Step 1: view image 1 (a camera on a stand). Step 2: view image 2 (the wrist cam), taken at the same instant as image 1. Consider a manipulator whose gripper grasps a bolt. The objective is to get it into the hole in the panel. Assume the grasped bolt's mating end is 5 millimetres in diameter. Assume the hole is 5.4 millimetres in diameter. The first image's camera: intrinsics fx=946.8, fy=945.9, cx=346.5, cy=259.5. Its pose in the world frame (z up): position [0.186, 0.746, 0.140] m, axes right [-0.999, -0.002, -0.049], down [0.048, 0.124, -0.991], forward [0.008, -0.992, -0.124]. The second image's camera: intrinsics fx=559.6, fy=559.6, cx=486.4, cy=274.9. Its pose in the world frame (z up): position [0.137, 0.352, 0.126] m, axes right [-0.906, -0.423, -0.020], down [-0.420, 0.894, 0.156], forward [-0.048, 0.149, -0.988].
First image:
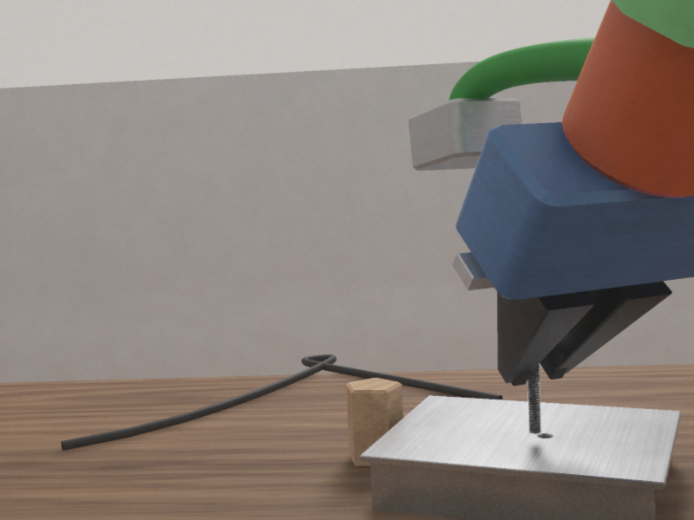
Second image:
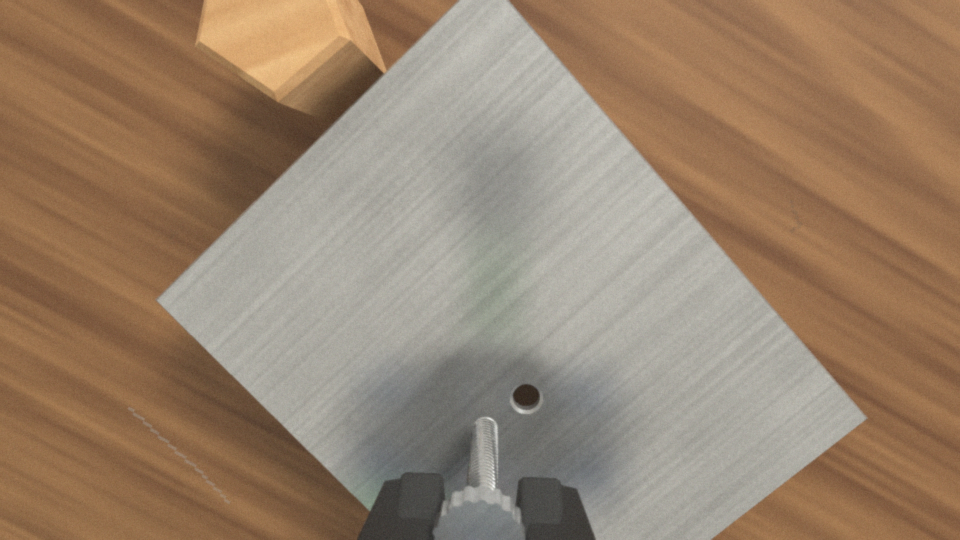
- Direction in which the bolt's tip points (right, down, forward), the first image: [0.05, 0.99, 0.12]
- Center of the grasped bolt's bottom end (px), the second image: (485, 428)
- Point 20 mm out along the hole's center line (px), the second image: (532, 445)
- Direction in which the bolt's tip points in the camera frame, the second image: [0.02, -0.15, 0.99]
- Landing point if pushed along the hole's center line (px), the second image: (485, 419)
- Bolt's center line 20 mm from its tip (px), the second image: (482, 483)
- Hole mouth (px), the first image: (545, 435)
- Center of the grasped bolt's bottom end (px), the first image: (535, 432)
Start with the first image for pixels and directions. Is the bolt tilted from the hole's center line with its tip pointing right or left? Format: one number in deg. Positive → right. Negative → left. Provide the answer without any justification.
+0.2
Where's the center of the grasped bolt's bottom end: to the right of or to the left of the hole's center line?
Left
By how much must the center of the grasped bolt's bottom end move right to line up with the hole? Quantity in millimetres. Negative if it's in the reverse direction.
+3.8
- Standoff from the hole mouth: 4.1 mm
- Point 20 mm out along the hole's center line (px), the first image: (543, 386)
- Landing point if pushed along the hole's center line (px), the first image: (535, 442)
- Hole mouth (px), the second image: (526, 398)
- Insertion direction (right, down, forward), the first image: [0.05, 0.99, 0.12]
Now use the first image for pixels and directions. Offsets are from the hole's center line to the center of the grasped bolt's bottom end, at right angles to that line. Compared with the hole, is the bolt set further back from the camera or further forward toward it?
Further forward
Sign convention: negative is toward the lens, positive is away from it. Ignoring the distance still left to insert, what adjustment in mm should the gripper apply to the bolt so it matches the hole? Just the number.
8.3
